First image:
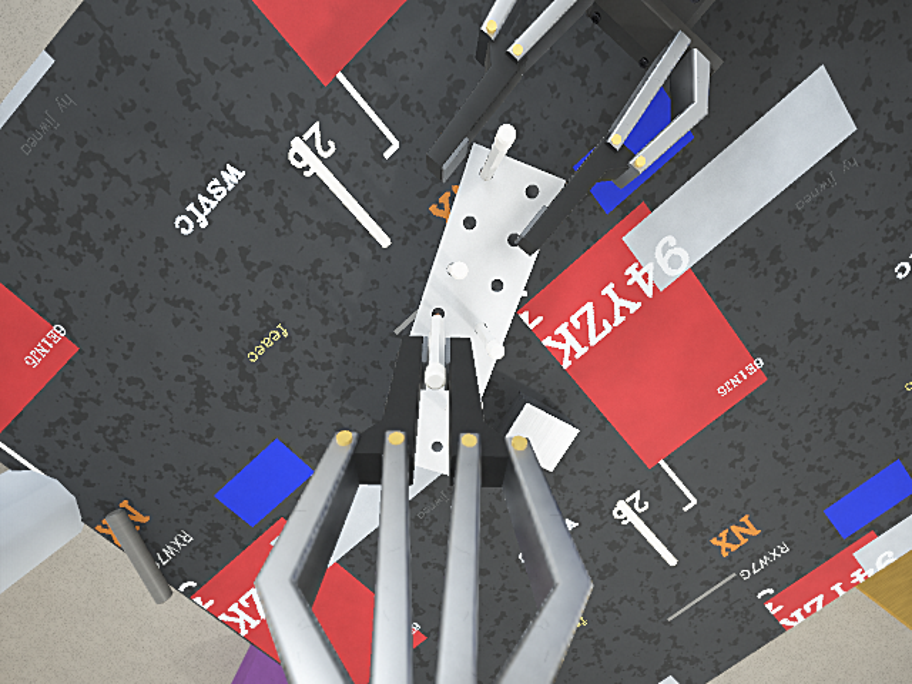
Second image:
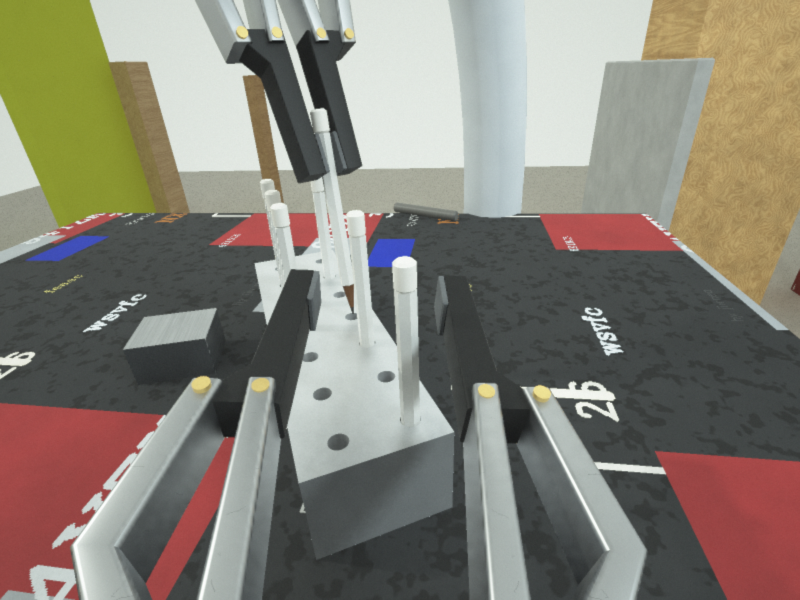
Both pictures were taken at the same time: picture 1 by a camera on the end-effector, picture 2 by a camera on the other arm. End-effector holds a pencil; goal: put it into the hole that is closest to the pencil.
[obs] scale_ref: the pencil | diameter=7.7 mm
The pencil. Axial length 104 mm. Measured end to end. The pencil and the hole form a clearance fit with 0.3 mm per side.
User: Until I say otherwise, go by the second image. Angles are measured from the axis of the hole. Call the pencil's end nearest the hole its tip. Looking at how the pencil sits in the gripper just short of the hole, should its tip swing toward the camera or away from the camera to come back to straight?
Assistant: Its tip should swing 6° away from the camera.

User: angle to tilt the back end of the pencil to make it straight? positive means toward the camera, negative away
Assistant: +6°

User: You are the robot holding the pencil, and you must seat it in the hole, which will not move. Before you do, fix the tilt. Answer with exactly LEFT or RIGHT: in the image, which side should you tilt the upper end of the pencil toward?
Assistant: RIGHT

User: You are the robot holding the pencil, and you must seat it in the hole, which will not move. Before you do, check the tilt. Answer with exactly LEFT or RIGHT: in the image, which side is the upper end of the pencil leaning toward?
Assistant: LEFT
